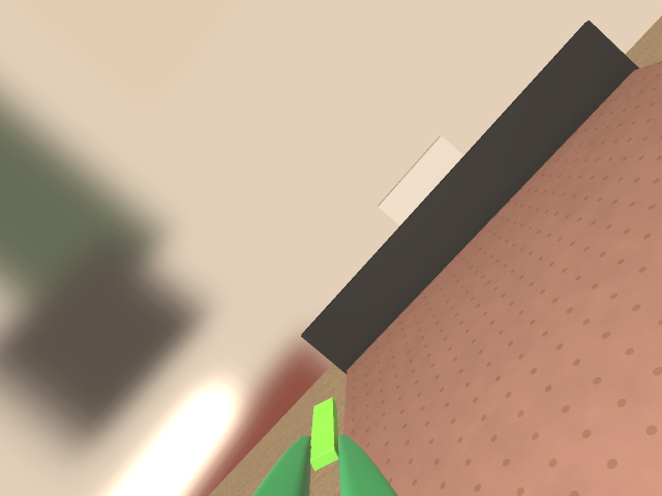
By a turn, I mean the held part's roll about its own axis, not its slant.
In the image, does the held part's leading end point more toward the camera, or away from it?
Away
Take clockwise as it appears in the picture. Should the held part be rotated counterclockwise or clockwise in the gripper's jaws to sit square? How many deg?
Clockwise, 26.5°
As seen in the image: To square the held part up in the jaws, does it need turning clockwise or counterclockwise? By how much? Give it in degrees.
Clockwise, 26.5°
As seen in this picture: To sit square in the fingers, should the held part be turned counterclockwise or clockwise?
Clockwise
